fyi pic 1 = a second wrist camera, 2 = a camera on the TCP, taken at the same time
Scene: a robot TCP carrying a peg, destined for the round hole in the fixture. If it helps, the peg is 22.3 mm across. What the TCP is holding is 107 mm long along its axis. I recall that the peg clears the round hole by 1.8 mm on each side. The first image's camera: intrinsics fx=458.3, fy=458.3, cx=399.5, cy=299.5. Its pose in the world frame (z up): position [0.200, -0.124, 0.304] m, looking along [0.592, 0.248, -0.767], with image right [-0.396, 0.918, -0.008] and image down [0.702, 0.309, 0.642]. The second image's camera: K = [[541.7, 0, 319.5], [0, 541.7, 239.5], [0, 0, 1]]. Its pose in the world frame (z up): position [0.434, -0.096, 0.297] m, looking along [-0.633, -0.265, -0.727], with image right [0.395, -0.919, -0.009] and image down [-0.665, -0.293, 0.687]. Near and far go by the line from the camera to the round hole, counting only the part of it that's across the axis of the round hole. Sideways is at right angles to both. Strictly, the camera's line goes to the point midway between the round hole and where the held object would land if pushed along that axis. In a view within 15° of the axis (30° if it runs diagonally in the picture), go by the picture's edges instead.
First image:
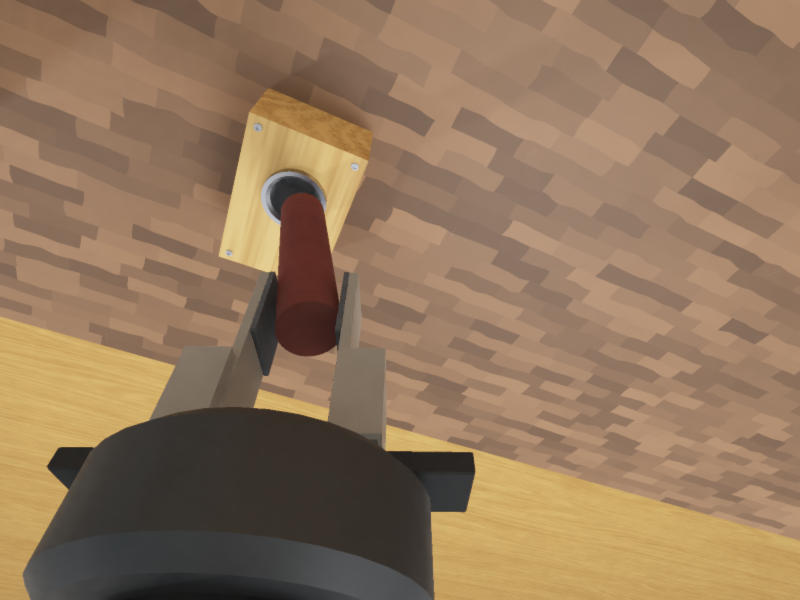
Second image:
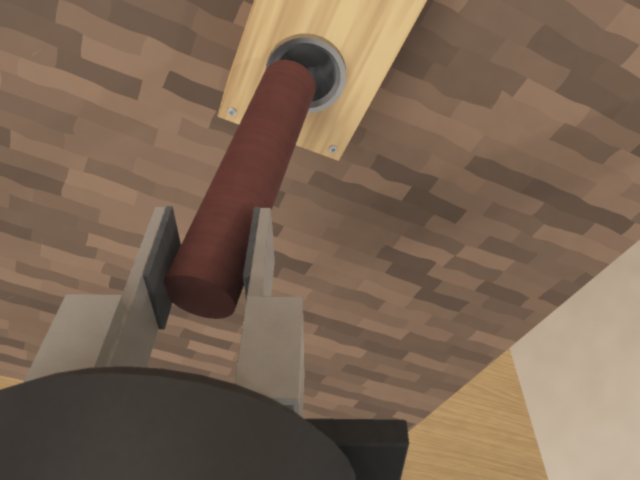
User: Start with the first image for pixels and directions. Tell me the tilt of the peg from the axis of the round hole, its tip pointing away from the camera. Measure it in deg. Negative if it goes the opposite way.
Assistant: 12
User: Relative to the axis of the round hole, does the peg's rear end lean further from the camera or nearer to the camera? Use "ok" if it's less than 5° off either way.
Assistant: nearer
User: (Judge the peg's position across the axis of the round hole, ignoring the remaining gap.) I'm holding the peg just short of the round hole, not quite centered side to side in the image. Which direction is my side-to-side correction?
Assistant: Leftward.
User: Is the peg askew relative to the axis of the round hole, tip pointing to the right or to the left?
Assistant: left
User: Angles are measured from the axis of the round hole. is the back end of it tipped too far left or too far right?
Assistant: right
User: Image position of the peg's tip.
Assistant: [302, 213]
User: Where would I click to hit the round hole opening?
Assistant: [293, 202]
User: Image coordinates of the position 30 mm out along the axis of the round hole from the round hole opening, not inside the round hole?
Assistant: [282, 231]
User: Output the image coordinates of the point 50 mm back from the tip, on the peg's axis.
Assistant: [305, 255]
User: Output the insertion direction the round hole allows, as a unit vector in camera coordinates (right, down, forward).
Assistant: [0.01, -0.64, 0.77]
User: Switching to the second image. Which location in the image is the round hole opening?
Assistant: [305, 77]
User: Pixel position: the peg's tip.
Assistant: [289, 83]
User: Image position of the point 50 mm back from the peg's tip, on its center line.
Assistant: [254, 166]
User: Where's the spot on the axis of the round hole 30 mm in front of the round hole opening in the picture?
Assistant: [303, 113]
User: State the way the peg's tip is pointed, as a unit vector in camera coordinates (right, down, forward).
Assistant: [0.21, -0.76, 0.61]
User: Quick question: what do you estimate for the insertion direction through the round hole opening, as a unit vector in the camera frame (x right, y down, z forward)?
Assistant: [0.01, -0.69, 0.73]
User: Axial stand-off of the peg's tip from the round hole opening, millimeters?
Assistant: 9 mm
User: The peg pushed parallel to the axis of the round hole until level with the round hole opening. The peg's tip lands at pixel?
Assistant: [290, 73]
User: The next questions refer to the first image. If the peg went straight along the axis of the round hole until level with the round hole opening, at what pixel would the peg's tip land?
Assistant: [305, 204]
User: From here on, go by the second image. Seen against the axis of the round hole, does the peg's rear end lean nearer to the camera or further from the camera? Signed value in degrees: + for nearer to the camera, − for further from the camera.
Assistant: -9
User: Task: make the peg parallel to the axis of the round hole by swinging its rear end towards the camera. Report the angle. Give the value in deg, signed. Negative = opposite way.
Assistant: 9
